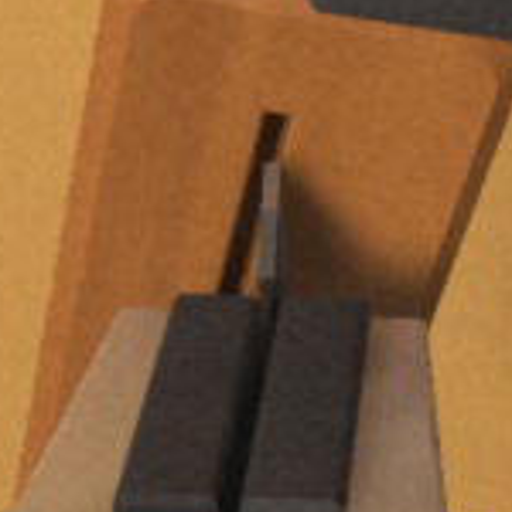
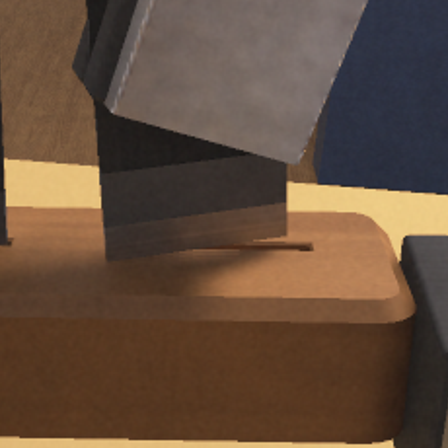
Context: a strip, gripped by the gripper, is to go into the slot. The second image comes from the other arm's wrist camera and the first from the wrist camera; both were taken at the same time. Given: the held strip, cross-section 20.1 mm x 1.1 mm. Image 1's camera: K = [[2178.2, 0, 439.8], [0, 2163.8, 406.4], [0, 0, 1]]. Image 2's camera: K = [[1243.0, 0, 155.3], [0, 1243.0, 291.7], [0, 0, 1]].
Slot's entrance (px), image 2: (216,245)
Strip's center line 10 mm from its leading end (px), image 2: (193,160)

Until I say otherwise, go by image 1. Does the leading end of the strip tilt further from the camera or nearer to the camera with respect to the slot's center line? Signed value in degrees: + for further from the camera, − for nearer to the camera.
-4

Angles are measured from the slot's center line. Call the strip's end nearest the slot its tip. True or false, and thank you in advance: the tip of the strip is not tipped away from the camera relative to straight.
True
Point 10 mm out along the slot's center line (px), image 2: (219,159)
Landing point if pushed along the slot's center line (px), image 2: (197,254)

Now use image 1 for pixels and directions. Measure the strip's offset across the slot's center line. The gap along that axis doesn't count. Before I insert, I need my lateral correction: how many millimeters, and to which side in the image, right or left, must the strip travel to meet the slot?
2 mm, left

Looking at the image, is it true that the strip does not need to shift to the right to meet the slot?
Yes

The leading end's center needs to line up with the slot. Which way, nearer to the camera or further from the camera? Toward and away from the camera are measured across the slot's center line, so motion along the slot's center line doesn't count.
Nearer

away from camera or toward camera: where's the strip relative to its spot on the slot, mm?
away from camera, 2 mm
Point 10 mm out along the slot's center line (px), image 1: (240,332)

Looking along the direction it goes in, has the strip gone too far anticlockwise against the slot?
Yes

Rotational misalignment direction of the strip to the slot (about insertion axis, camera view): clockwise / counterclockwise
counterclockwise

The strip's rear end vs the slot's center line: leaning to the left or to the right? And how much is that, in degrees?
1° right
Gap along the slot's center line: 1 mm
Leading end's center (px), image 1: (279,263)
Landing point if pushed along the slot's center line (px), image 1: (280,254)

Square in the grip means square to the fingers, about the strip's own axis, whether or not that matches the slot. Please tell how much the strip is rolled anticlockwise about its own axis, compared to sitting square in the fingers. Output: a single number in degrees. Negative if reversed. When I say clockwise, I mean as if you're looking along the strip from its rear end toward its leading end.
0
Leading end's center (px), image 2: (197,247)
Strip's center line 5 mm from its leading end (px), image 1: (276,318)
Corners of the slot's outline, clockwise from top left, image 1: (266,113), (293,118), (235,328), (210,324)
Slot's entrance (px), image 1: (249,226)

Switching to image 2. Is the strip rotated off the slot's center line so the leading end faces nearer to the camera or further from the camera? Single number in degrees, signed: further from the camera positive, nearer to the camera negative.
+1

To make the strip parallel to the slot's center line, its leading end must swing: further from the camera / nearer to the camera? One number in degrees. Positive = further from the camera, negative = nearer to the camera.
-1

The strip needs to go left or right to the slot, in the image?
Right
